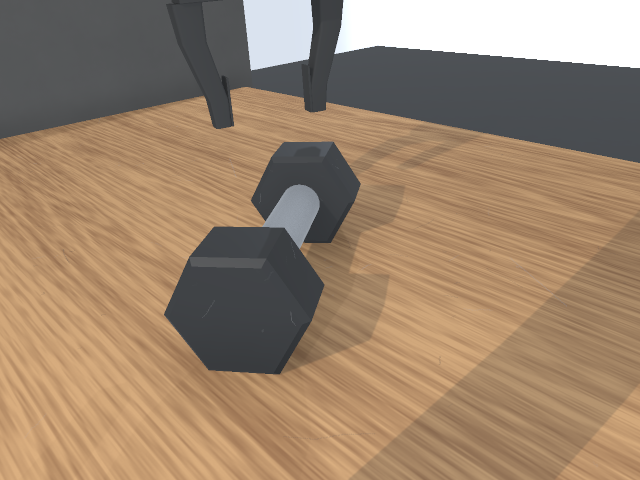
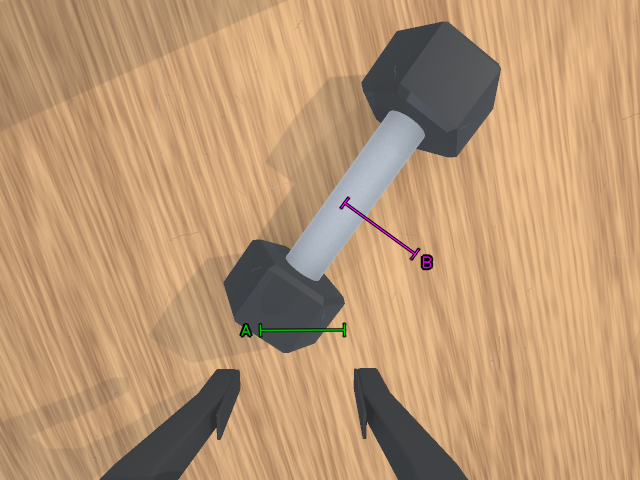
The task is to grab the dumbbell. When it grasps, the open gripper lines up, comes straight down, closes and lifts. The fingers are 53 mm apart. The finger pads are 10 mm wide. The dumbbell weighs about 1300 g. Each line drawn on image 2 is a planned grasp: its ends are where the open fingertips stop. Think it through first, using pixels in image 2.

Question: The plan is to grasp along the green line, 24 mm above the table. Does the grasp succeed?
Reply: Open fingertips: (260, 330) and (344, 329)
Way in: clear.
The fingers overlap it by 34 mm from their tips.
They meet a corner or a slope.
That's too steep for friction to hold.
Answer: No.
